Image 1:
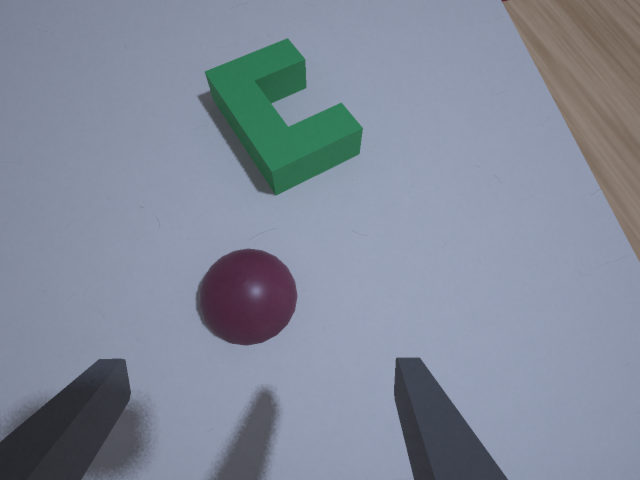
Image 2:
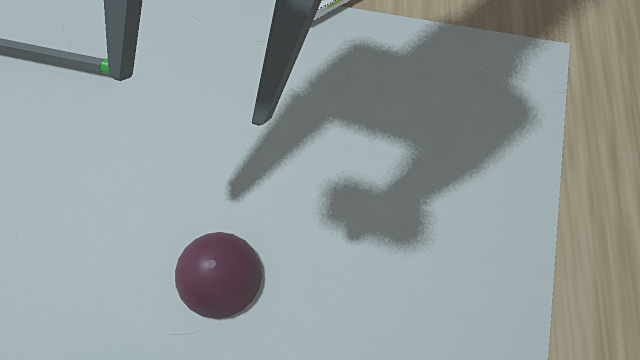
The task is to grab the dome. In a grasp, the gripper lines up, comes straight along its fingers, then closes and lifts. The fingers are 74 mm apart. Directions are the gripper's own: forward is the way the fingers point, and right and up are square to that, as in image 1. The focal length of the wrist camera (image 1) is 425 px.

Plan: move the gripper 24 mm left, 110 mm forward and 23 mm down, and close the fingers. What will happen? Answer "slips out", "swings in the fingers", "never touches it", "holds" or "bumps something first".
holds

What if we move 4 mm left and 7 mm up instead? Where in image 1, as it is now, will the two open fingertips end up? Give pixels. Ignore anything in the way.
[110, 353] and [381, 352]

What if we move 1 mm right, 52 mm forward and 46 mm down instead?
[198, 392] and [371, 392]

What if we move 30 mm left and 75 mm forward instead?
[133, 272] and [299, 272]
